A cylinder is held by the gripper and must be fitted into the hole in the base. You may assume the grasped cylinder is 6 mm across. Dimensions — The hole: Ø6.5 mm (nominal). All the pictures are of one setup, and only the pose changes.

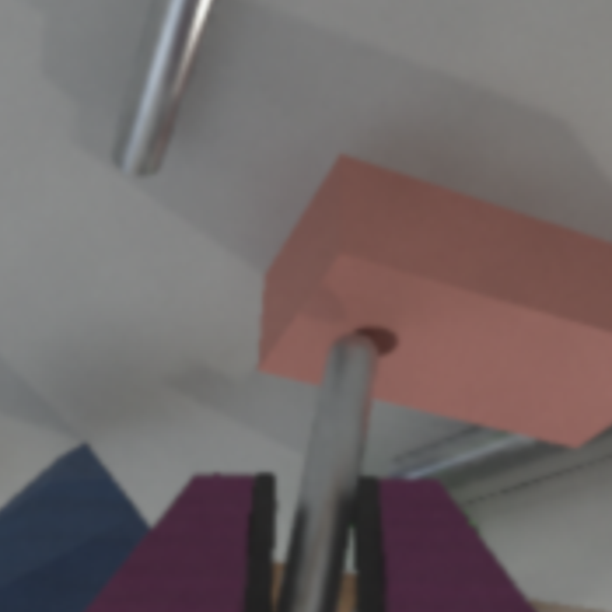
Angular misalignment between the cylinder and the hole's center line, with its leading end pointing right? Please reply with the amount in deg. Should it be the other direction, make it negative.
10
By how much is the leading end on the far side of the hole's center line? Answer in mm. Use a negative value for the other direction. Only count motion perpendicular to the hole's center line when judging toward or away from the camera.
-3

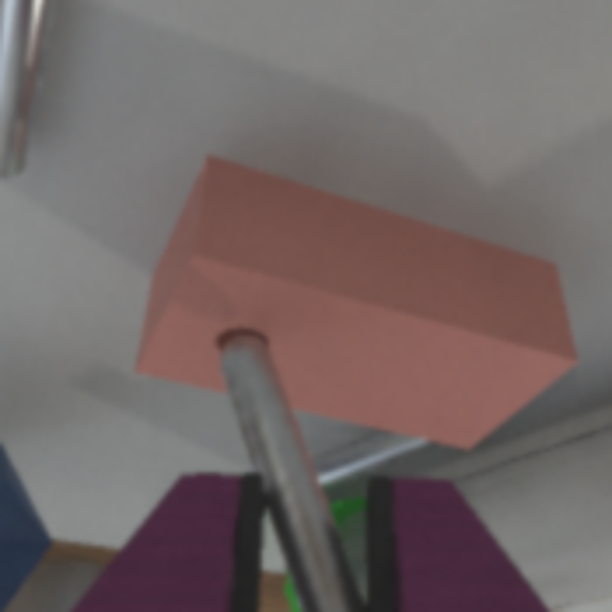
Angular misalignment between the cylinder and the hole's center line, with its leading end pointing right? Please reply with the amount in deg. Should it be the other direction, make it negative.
-22
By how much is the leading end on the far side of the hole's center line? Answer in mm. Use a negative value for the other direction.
-3

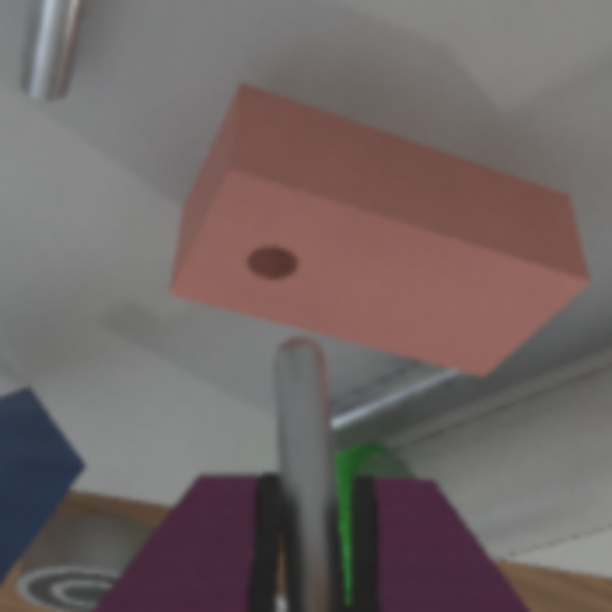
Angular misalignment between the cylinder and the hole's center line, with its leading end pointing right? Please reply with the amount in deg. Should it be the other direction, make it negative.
-5
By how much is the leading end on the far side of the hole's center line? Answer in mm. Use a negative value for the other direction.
0
